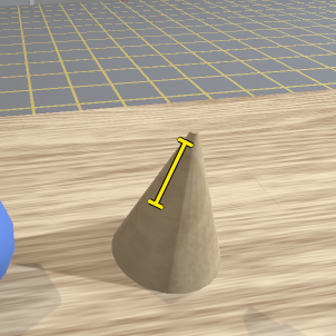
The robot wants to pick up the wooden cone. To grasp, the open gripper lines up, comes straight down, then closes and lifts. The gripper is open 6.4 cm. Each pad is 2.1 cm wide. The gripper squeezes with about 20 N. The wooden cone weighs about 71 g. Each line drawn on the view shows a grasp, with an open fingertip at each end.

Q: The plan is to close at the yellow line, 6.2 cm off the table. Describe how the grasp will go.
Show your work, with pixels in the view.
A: Open fingertips: [155, 204] and [185, 142]
Way in: clear.
The fingers overlap it by 2.4 cm from their tips.
Width at the pads: 2.1 cm
Once gripped, the pads press on it about 20° from head-on.
Weight: about 71 g
Center of mass: [171, 224], 0.2 cm horizontally from the middle of where it's gripped
The pads can hold that.
Answer: It's held firmly, and lifts cleanly.
